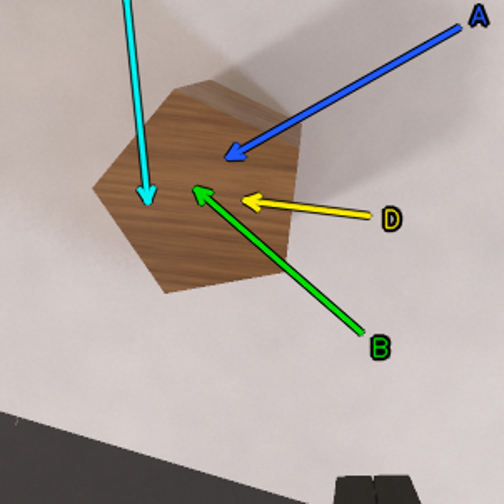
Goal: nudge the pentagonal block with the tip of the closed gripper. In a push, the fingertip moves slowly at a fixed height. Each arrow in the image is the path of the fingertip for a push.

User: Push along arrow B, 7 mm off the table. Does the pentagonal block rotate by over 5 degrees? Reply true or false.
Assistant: true
